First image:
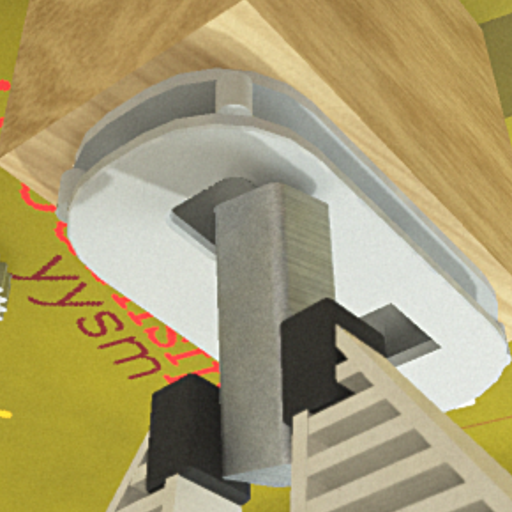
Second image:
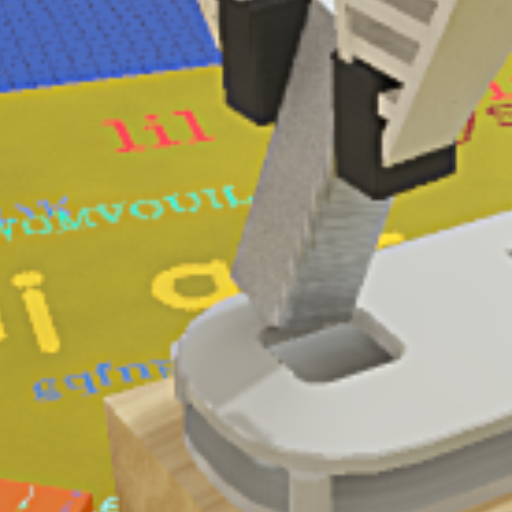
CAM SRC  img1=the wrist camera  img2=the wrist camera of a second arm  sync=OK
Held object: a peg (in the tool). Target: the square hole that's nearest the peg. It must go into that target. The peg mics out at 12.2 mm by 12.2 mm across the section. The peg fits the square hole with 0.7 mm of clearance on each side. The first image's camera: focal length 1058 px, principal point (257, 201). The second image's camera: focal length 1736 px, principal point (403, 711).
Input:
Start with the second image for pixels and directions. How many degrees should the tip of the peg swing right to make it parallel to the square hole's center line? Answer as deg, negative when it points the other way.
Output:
18
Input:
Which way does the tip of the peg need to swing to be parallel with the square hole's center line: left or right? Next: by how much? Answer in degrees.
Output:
Right, 18°
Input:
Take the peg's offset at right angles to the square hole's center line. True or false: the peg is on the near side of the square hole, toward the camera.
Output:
False
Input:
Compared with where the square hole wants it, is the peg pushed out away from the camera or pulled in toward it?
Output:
Pushed out
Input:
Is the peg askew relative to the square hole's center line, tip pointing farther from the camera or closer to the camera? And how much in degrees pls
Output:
Farther, 1°
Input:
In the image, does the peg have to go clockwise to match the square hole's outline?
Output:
Yes.
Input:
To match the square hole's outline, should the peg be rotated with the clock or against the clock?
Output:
with
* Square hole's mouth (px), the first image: (229, 222)
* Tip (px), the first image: (271, 207)
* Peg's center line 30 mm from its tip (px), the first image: (283, 426)
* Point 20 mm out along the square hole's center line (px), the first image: (229, 337)
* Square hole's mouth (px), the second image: (331, 343)
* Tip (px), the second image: (290, 296)
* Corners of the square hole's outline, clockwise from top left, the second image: (255, 333), (351, 303), (409, 353), (310, 385)
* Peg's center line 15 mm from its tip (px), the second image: (326, 189)
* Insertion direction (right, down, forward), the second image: [0.00, 0.73, 0.68]
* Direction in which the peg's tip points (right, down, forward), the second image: [-0.32, 0.69, 0.65]
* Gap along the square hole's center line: 2.6 mm
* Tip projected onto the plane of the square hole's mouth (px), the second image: (291, 315)
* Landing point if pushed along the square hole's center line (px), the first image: (271, 193)
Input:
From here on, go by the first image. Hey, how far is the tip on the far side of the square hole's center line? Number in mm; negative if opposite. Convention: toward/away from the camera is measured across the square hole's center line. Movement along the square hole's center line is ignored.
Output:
-5.8
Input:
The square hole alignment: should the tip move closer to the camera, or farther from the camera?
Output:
Farther
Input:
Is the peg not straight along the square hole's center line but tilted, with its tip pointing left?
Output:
Yes
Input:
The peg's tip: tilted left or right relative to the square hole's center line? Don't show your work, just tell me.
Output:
Left
